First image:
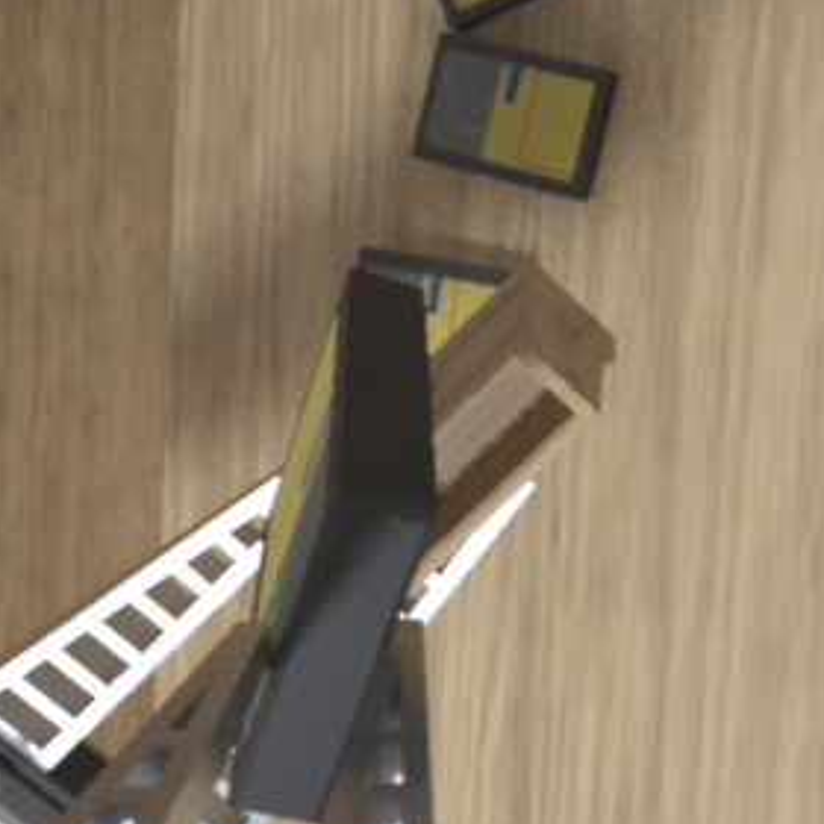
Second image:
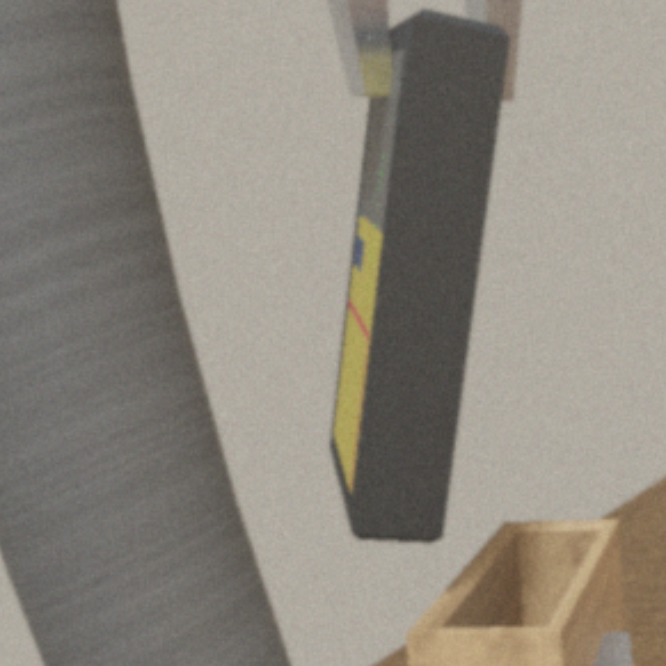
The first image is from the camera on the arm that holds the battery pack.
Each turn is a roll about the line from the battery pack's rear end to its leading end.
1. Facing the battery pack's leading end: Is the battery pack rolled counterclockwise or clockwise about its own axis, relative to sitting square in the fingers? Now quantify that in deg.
23° counterclockwise
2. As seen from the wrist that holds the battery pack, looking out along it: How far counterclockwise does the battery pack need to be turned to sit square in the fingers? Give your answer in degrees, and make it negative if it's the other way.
+23
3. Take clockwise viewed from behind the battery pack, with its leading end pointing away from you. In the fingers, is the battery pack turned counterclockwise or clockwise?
clockwise
